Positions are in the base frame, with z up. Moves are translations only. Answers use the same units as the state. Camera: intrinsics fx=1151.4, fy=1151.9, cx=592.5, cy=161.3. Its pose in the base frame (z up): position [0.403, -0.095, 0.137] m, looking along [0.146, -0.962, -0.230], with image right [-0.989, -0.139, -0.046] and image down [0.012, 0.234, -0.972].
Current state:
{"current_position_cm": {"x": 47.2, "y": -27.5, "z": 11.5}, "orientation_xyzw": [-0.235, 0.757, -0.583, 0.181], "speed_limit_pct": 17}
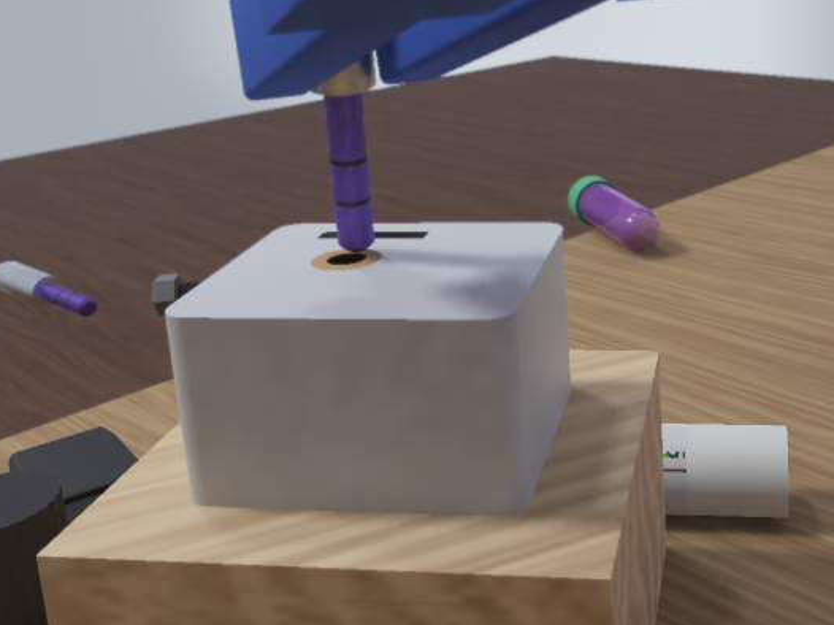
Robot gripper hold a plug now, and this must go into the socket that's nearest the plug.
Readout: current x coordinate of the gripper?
47.2 cm

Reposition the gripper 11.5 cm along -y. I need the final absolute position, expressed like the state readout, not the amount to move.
{"x": 47.2, "y": -39.0, "z": 11.5}
